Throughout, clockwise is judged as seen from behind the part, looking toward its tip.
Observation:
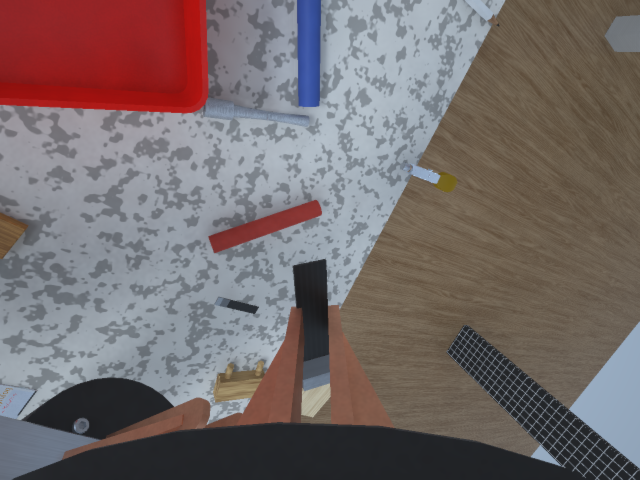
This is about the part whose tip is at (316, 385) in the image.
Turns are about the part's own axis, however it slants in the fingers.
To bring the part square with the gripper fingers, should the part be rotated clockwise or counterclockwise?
clockwise
